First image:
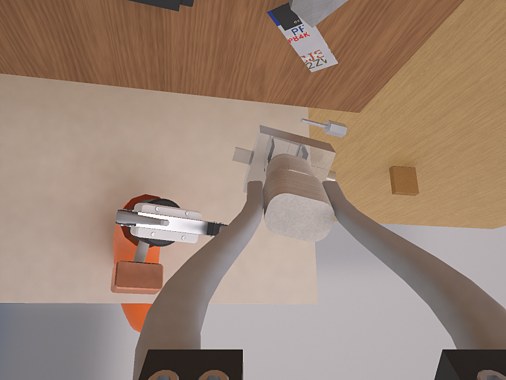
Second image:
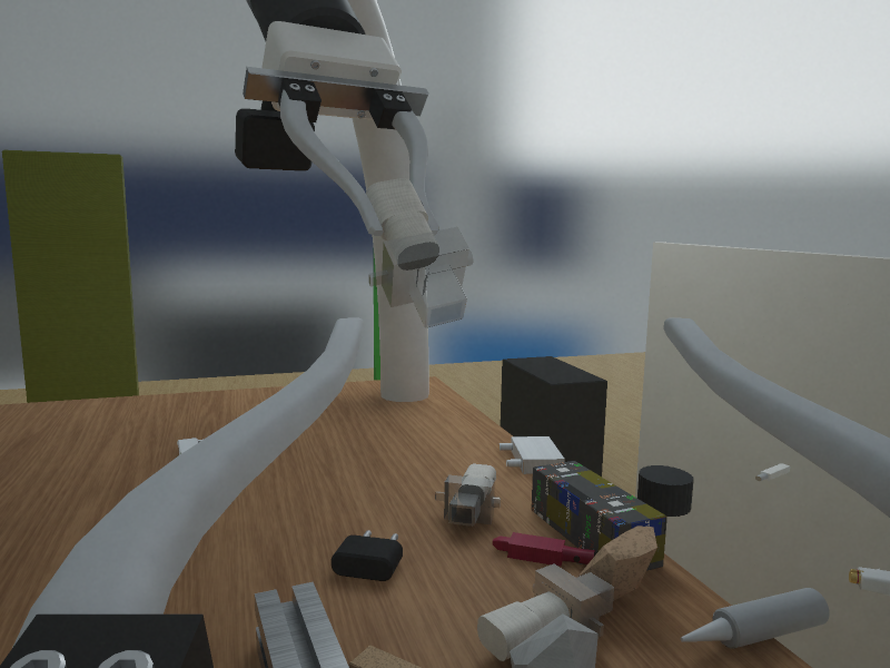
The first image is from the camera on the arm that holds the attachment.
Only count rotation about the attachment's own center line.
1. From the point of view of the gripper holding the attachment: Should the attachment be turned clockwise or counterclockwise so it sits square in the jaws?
Counterclockwise
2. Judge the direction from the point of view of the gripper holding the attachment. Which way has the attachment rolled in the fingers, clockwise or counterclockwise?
Clockwise
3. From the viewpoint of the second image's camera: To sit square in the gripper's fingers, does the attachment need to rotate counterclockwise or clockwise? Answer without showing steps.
Clockwise
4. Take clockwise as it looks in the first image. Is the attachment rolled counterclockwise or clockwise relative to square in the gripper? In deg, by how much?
Clockwise, 15°
